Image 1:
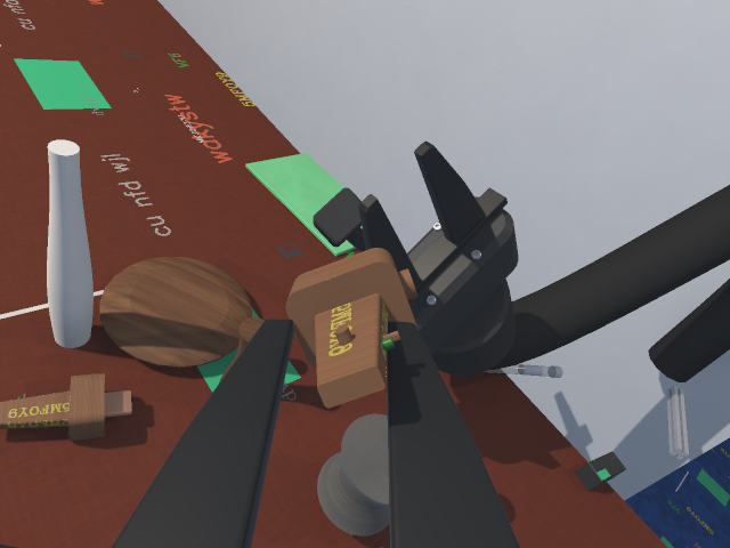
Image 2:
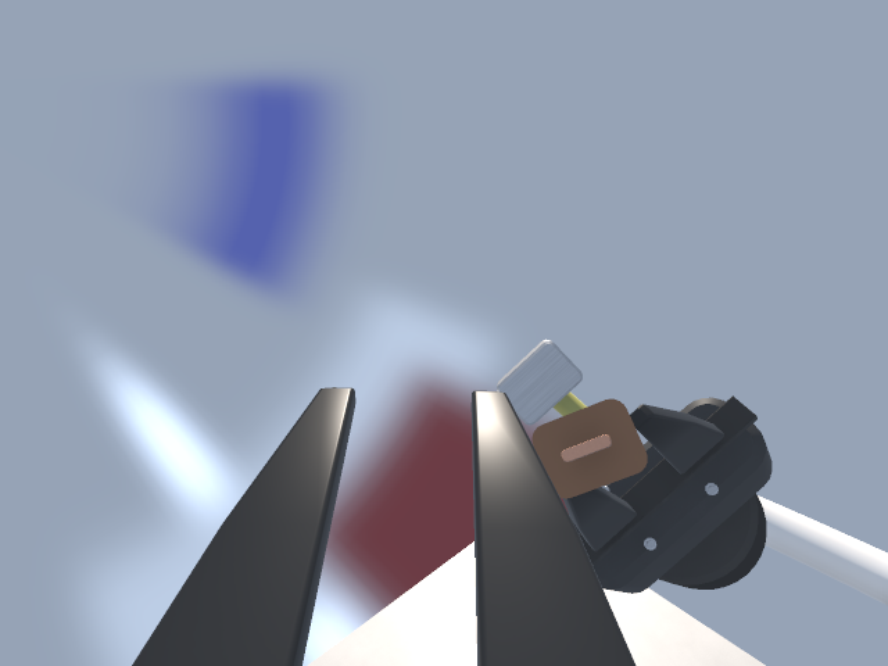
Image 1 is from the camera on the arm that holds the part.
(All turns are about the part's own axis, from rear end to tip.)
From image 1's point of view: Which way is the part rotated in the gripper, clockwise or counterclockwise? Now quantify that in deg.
counterclockwise, 21°
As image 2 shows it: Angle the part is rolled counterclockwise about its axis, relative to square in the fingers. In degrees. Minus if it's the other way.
-21
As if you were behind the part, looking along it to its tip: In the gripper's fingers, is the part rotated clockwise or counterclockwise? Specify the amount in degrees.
counterclockwise, 21°
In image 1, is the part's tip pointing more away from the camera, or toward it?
away
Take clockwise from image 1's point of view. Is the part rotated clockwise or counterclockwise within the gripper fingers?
counterclockwise
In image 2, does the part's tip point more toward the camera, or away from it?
toward
